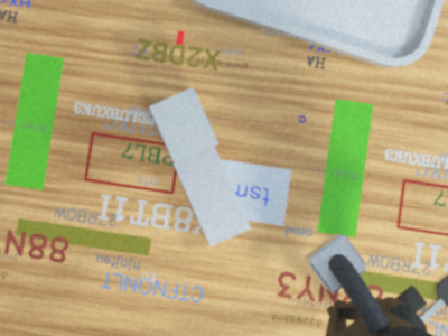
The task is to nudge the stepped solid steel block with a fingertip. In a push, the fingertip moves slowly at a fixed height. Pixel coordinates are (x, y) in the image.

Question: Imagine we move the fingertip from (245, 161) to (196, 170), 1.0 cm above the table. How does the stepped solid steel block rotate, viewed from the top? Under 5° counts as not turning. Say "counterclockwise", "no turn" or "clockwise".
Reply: clockwise
